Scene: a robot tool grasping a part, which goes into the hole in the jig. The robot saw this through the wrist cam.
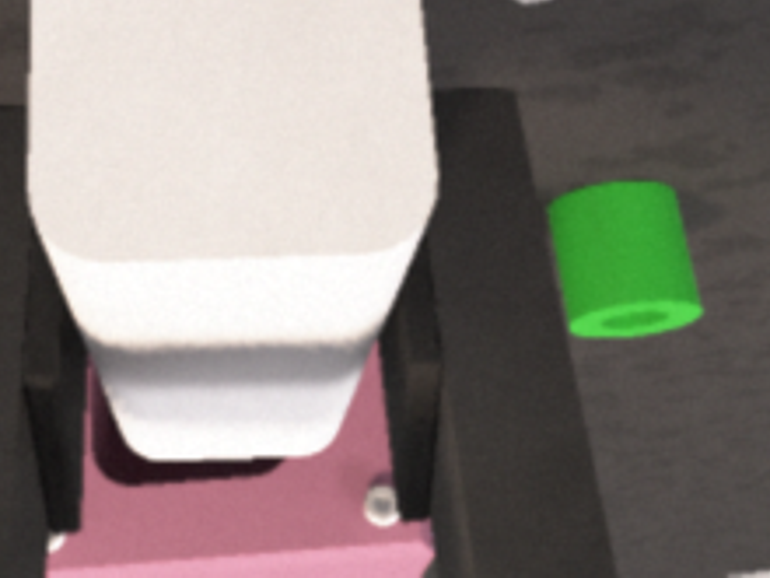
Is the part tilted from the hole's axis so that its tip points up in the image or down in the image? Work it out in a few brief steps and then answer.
Tip at [227, 338]
50 mm back along its center line: [227, 228]
If it were straight, that would be at [220, 189]
The difference has a component of 39.1 px down in the image
At about 12.02 px/mm, that's 39.1 / 12.02 = 3.3 mm
Its rear end leans asin(3.3 / 50) = 4° that way, so its tip points up in the image
=> Up
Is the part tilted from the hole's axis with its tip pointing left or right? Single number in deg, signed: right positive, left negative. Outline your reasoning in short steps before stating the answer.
Tip at [227, 338]
50 mm back along its center line: [227, 228]
If it were straight, that would be at [220, 189]
The difference has a component of 6.9 px right
At about 12.12 px/mm, that's 6.9 / 12.12 = 0.6 mm
Its rear end leans asin(0.6 / 50) = 1° that way, so its tip points left
=> -1
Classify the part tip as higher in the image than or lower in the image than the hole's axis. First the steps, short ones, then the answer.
Tip at [227, 338], hole at [187, 375]
Gap along the axis ≈ 27.6 mm
Pushed straight in, it lands at [230, 395]
Its miss has a component of 20.3 px down in the image
Scale that way ≈ 8.59 px/mm
Offset = 20.3 / 8.59 = 2.4 mm
=> Lower
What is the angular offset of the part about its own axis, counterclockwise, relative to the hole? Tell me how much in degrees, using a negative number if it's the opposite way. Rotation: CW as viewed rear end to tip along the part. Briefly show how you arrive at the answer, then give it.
Across its tip, its midline runs from [118, 342] to [336, 335]
Matched to the hole, that would run from [118, 347] to [336, 330]
So it's rolled about 2° clockwise
=> -2
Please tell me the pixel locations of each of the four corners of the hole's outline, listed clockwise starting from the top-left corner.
[86, 282], [277, 267], [296, 473], [92, 489]
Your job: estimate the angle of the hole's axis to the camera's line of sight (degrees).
13
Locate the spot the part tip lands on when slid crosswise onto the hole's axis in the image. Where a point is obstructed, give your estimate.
[179, 316]
